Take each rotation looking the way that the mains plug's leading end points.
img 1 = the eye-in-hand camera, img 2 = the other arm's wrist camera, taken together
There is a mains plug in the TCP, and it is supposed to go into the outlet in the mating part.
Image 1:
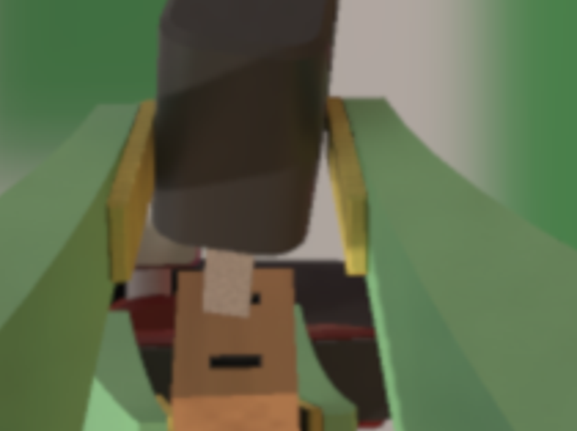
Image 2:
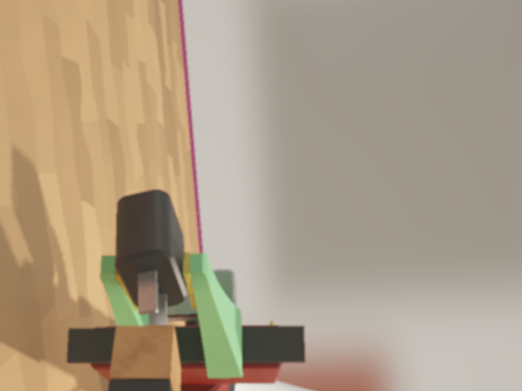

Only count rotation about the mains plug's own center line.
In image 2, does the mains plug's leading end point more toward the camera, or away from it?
Toward
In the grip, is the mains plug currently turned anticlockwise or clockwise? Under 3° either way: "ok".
Clockwise
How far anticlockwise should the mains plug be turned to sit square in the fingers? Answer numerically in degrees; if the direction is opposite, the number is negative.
9
